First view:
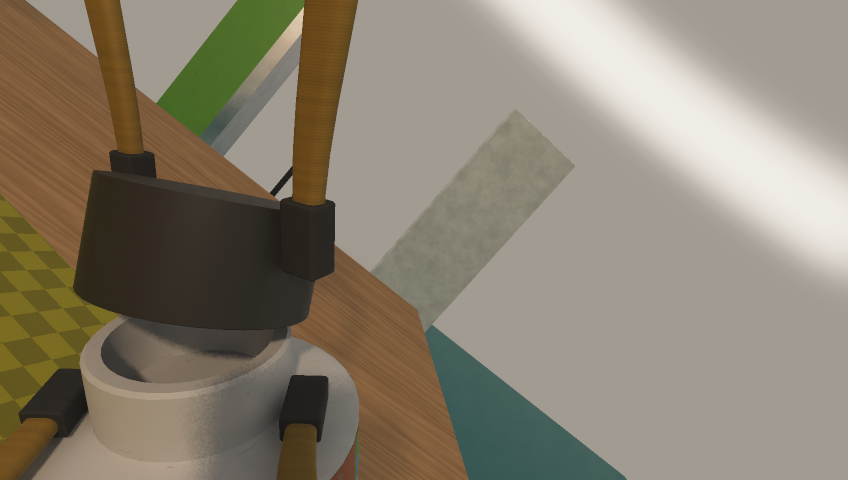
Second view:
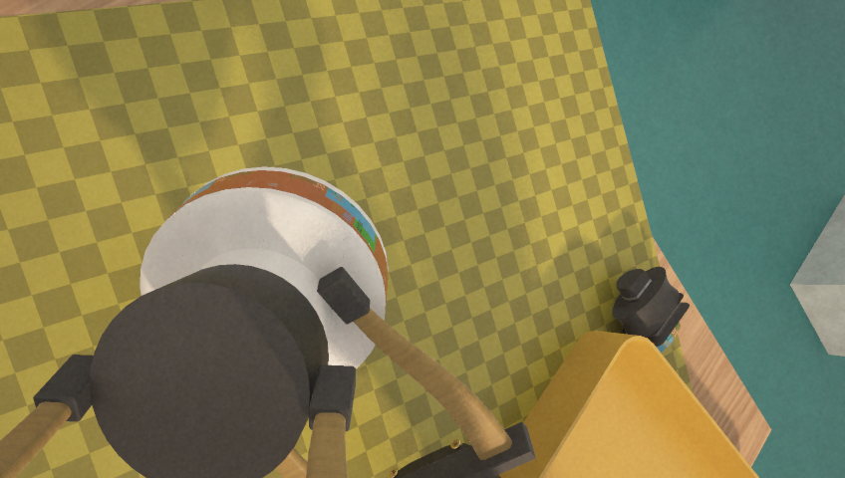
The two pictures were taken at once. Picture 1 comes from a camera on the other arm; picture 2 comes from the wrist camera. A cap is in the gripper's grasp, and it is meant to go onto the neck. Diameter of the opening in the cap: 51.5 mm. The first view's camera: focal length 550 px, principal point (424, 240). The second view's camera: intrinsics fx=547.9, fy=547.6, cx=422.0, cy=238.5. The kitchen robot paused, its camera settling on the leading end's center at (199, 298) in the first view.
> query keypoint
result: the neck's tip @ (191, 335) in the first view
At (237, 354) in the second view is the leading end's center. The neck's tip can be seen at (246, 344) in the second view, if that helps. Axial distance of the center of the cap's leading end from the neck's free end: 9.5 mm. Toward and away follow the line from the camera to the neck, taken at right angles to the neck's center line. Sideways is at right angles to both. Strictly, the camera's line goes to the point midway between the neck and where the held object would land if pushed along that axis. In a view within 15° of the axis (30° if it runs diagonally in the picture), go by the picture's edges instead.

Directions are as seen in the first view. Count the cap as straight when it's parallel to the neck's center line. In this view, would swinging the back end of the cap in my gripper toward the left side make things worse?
No
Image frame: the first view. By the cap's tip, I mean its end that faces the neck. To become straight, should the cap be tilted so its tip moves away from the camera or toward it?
It should be tilted so its tip moves away from the camera.
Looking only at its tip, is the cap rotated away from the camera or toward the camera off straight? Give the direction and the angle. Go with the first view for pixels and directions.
Toward the camera, 13°
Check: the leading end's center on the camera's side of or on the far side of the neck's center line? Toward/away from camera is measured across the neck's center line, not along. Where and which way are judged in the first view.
far side
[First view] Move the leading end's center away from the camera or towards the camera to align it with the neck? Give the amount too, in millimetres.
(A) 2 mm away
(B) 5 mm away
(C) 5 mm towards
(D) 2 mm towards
D
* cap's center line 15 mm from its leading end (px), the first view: (210, 242)
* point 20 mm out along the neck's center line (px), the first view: (184, 265)
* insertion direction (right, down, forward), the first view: [-0.06, 0.93, 0.36]
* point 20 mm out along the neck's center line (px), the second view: (227, 386)
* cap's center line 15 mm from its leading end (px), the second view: (218, 372)
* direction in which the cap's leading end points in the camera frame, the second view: [0.01, -0.12, 0.99]
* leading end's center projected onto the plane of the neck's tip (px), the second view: (245, 335)
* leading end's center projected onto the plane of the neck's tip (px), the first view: (202, 330)
